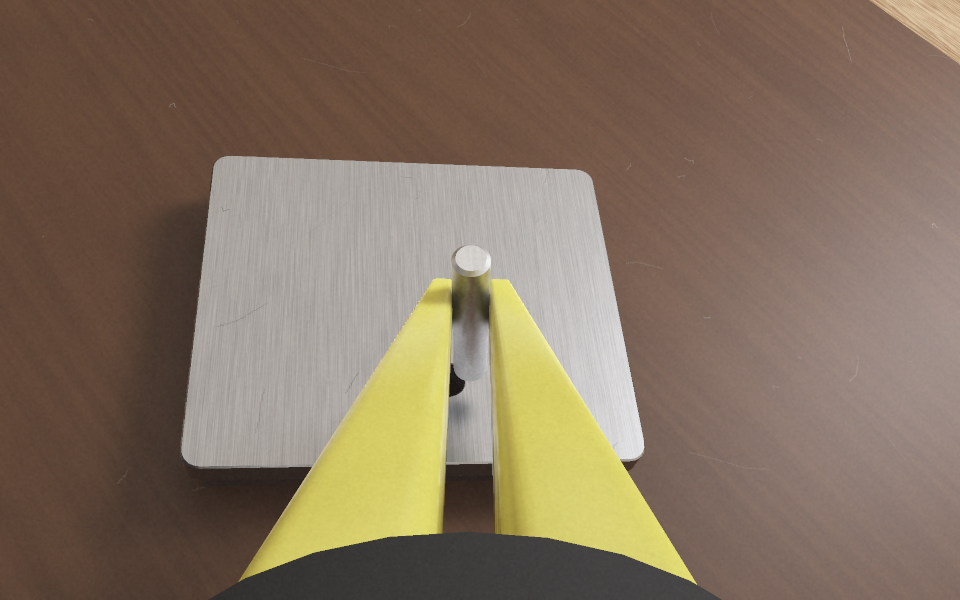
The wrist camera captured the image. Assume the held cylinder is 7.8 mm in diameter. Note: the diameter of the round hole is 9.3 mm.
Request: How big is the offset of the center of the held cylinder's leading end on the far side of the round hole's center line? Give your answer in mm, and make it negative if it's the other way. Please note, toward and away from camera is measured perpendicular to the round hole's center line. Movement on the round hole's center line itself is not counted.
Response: -2
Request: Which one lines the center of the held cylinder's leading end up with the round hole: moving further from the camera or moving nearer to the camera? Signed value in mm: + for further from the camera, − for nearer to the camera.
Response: 2
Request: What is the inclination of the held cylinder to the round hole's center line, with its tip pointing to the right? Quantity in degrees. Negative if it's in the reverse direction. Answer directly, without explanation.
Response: 7
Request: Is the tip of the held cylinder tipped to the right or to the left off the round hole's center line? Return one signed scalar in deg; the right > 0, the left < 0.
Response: 7
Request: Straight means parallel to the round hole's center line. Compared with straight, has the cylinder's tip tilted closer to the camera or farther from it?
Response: Farther from the camera.
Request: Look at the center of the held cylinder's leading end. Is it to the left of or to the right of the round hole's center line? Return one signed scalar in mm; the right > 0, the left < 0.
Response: 5
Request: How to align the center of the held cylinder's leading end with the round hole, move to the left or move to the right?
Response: Left
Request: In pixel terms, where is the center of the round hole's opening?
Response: [446, 379]
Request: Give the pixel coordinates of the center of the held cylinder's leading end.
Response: [470, 368]
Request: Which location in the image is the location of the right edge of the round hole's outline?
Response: [464, 384]
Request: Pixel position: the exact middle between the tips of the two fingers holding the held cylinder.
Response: [470, 298]
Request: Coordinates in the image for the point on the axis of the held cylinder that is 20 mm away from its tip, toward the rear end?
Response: [470, 324]
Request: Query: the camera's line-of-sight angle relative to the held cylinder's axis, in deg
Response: 28
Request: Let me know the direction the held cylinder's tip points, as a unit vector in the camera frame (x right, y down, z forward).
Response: [-0.01, 0.54, 0.84]
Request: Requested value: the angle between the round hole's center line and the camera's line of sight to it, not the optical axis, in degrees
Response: 29
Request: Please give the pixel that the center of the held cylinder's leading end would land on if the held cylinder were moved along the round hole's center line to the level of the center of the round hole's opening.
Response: [464, 389]
